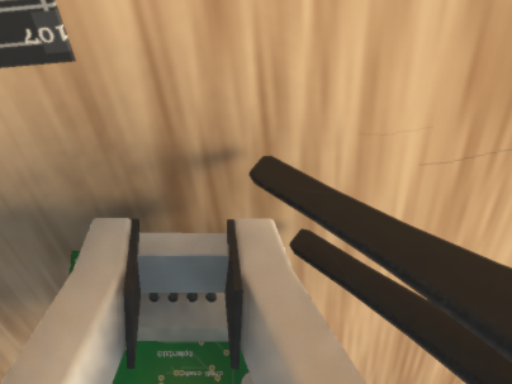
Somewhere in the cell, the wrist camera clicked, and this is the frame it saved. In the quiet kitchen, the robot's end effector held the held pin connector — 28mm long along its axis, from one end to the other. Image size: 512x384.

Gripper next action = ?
It's lined up and straight, so push it straight in.
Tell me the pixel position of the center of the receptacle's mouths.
(182, 296)
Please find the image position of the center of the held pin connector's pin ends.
(182, 295)
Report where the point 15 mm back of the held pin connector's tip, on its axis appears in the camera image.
(182, 269)
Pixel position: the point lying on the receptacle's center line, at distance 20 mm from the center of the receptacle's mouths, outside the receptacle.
(183, 260)
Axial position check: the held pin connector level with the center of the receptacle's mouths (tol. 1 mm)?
yes
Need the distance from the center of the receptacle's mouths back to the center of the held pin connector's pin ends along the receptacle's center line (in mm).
0 mm
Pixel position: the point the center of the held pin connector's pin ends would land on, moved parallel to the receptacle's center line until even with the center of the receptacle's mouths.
(182, 296)
